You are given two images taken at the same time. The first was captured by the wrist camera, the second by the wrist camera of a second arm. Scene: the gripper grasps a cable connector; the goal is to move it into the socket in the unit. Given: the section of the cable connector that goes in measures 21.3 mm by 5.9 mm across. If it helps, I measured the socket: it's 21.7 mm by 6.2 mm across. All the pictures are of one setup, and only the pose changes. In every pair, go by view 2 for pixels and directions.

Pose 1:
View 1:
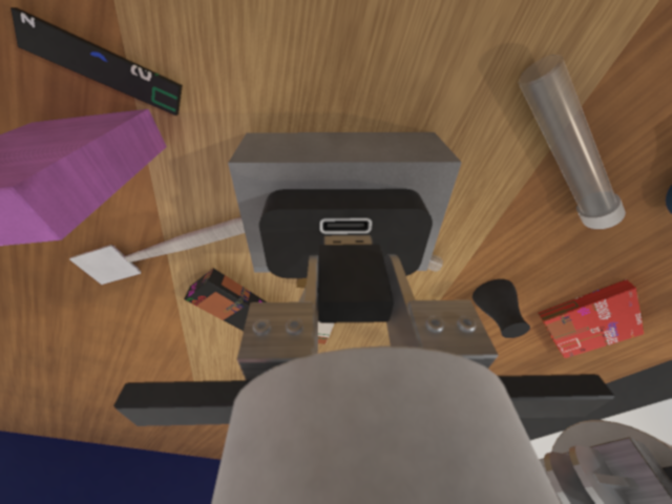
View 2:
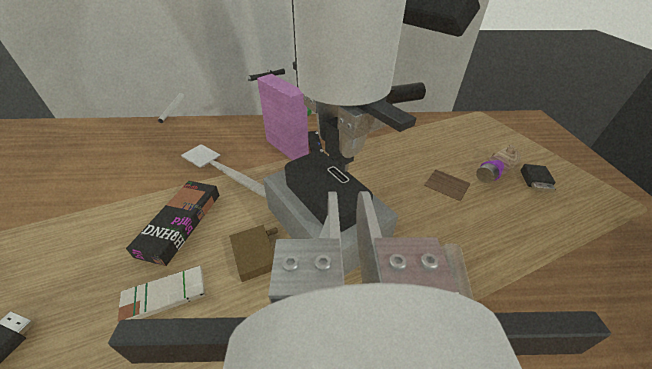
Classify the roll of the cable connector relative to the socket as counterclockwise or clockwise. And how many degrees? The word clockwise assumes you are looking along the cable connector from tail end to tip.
0.0 deg

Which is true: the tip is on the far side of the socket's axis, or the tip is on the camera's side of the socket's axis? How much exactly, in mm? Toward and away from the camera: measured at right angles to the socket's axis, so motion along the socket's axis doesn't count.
0.0 mm

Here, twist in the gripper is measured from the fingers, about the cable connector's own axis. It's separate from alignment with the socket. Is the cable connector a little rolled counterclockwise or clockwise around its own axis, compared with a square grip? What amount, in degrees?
0.0 deg

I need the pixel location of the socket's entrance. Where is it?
[338, 174]

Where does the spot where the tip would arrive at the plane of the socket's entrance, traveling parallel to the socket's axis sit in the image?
[338, 174]

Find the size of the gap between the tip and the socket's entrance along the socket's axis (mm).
10.9

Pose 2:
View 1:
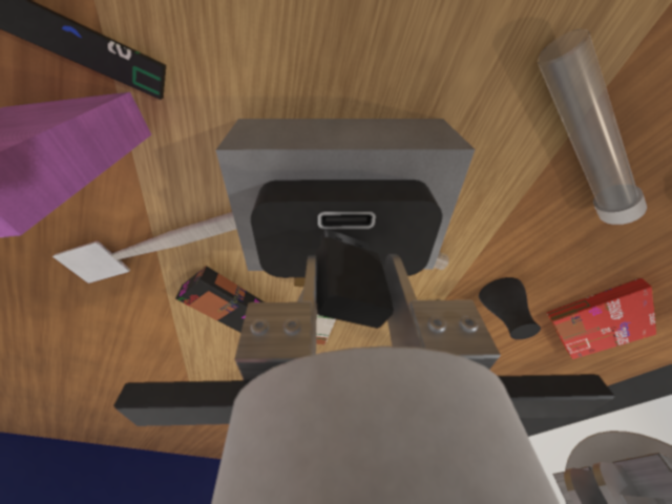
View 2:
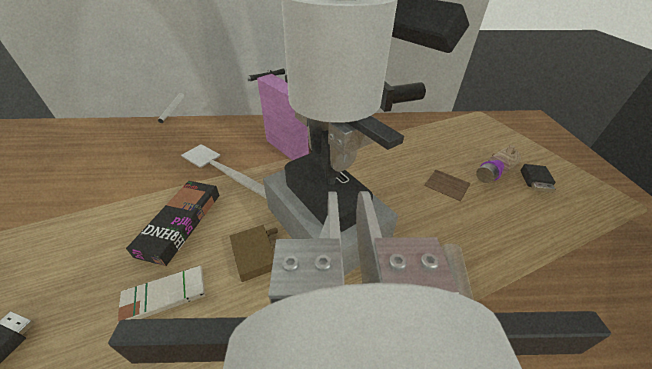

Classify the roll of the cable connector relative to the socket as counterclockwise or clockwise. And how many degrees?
24.8 deg clockwise

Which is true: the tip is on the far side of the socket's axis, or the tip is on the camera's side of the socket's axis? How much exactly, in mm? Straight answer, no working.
5.2 mm to the camera's side

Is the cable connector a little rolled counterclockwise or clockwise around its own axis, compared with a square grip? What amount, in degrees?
24.8 deg clockwise

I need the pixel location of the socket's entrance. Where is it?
[338, 174]

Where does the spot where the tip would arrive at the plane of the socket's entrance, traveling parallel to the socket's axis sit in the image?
[329, 178]

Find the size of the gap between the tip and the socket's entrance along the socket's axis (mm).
2.3
